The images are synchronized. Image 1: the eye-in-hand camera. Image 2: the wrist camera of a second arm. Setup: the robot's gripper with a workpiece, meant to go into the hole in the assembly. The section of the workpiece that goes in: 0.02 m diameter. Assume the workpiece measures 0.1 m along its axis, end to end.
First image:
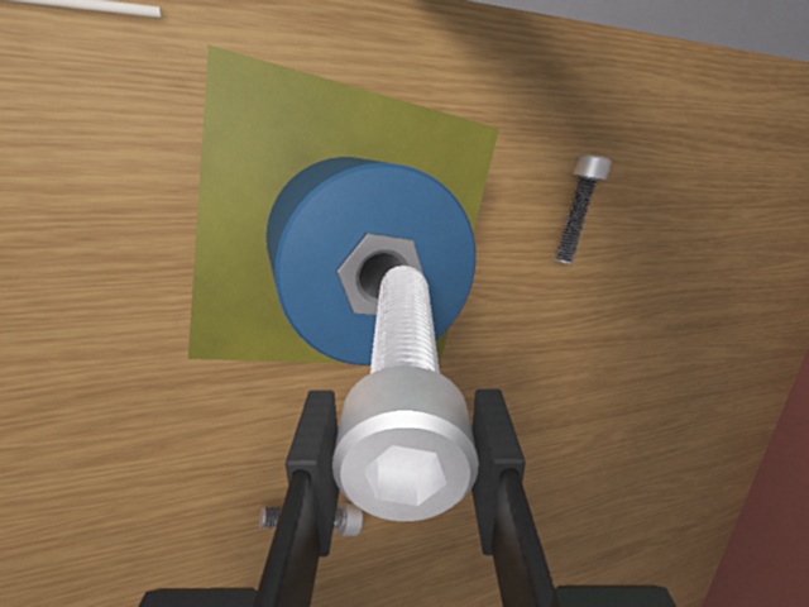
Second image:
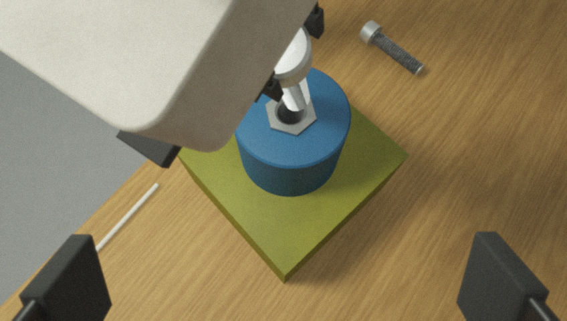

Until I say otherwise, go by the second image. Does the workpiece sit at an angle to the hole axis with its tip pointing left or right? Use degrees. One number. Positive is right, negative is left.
6

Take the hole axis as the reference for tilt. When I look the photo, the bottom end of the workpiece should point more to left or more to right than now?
left

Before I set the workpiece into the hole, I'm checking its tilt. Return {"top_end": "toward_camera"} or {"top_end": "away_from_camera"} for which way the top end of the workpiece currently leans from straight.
{"top_end": "toward_camera"}

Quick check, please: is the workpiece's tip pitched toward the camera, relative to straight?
No

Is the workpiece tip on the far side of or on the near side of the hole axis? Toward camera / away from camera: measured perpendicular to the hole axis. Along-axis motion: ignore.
Far side

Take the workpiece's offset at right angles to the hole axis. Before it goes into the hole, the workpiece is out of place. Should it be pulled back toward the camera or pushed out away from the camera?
Pulled back
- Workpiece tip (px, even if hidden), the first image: (404, 287)
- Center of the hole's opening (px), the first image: (383, 277)
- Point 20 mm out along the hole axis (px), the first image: (398, 291)
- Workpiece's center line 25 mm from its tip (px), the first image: (404, 314)
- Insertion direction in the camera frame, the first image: [-0.34, -0.34, 0.88]
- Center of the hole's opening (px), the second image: (290, 111)
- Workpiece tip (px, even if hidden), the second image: (296, 98)
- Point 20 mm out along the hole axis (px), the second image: (291, 96)
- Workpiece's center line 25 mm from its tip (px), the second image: (293, 89)
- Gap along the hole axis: 12 mm
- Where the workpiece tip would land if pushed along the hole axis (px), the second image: (296, 107)
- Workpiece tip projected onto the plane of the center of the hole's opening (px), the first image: (394, 278)

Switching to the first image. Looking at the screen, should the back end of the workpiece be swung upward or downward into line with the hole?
upward

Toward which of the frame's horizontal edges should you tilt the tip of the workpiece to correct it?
Toward the bottom edge

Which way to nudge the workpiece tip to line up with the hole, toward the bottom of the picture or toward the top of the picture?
Up

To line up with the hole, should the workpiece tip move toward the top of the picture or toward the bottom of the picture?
Up
